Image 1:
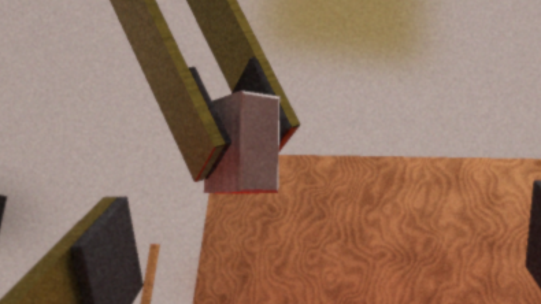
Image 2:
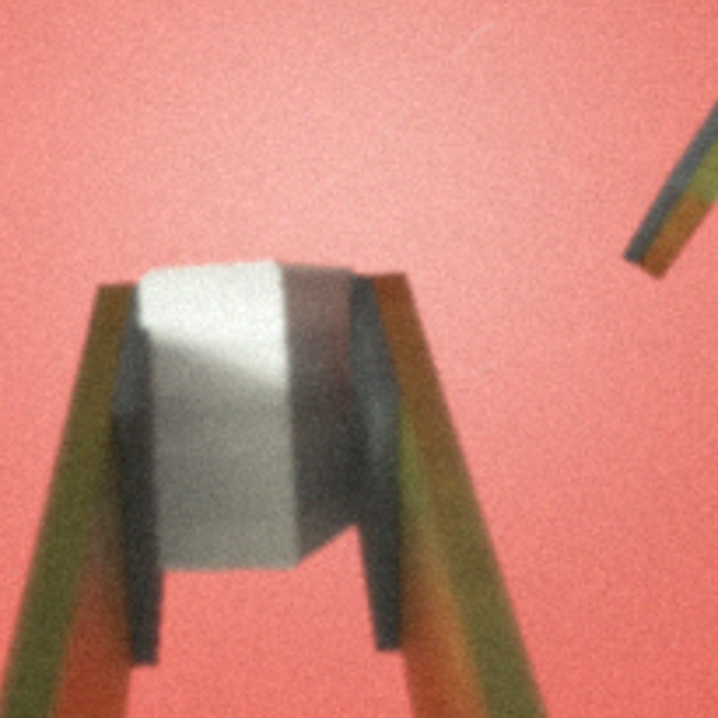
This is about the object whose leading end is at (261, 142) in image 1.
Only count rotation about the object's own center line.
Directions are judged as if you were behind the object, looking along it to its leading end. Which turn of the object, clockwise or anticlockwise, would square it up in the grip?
Clockwise

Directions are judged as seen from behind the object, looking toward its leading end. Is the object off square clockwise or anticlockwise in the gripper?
Anticlockwise

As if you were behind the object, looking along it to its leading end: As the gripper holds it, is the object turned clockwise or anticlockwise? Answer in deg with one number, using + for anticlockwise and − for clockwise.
18.2
